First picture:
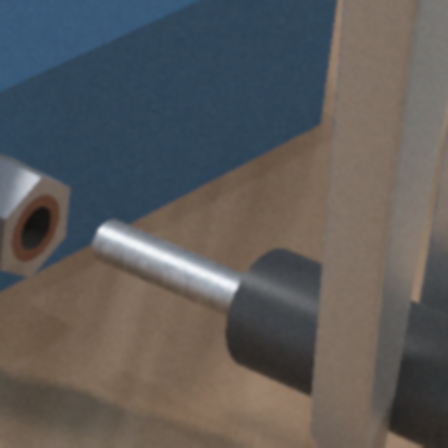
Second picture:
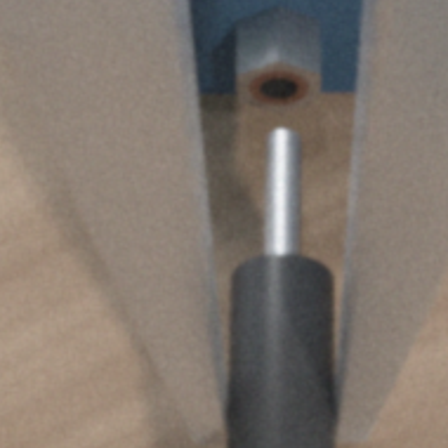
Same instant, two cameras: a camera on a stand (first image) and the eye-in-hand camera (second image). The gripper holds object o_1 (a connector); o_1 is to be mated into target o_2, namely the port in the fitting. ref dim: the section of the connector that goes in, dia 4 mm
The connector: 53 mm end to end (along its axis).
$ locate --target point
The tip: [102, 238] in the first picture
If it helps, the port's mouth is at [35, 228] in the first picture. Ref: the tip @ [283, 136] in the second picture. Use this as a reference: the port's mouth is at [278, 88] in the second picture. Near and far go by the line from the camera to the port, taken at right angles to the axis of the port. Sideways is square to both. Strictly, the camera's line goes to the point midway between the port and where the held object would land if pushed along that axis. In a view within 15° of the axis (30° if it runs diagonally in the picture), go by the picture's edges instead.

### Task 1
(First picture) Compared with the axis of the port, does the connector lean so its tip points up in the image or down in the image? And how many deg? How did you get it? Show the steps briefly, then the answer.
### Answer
Tip at [102, 238]
30 mm back along its center line: [381, 357]
If it were straight, that would be at [382, 379]
The difference has a component of 19.2 px up in the image
At about 11.97 px/mm, that's 19.2 / 11.97 = 1.6 mm
Its rear end leans asin(1.6 / 30) = 3° that way, so its tip points down in the image
Answer: 3° down
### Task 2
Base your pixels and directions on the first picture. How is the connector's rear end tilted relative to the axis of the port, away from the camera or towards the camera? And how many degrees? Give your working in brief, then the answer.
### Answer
If it were straight, the connector would be seen about 59° from end-on
It's seen about 56° from end-on
Its rear end leans 59 - 56 = 3° towards the camera, so its tip points away from the camera
Answer: 3° towards
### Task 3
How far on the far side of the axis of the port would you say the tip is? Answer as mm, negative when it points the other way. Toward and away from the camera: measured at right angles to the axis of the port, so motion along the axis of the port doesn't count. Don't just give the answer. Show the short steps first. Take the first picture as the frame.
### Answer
The first picture: tip at [102, 238], port at [35, 228]
The second picture: tip at [283, 136], port at [278, 88]
Let g be the gap along the axis, d the offset away from the first picture's camera, and s the offset downward in the first picture
s ≈ -1.9 mm
In the first picture it looks 5.8 mm out along the axis: 0.85 g + 0.53 d = 5.8
In the second picture it looks 0.5 mm across the axis (right is positive): 0.81 d - 0.58 s = 0.5
Solving: g = 7.3 mm, d = -0.7 mm
Answer: -0.7
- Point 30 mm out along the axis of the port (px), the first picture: [304, 365]
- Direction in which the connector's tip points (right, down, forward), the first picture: [-0.68, -0.24, 0.69]
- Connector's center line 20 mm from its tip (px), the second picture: [282, 297]
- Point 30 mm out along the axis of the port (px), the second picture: [281, 336]
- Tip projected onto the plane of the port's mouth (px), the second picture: [283, 78]
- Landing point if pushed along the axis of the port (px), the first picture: [41, 207]
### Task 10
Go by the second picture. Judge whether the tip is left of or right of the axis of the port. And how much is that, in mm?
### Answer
0.5 mm right
